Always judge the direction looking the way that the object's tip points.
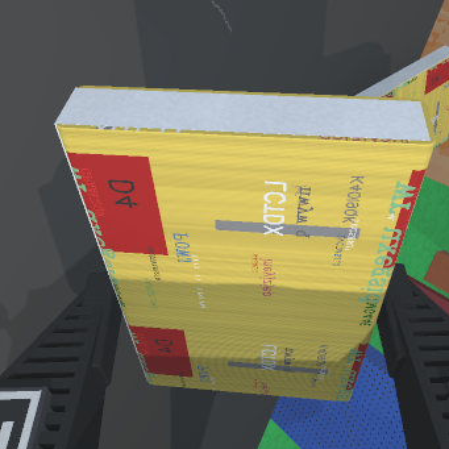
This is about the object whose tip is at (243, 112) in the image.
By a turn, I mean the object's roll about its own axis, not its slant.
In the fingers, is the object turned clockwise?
no

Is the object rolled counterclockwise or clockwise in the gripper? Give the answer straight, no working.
counterclockwise
